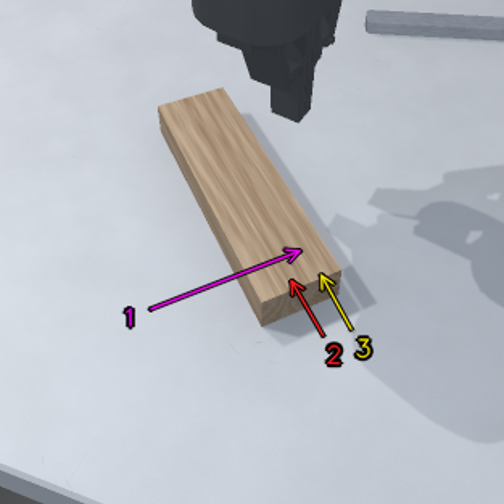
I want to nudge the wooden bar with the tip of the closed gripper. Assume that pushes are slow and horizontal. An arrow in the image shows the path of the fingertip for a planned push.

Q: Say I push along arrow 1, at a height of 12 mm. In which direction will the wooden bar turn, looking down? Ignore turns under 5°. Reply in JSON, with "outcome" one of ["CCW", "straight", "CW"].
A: {"outcome": "CCW"}
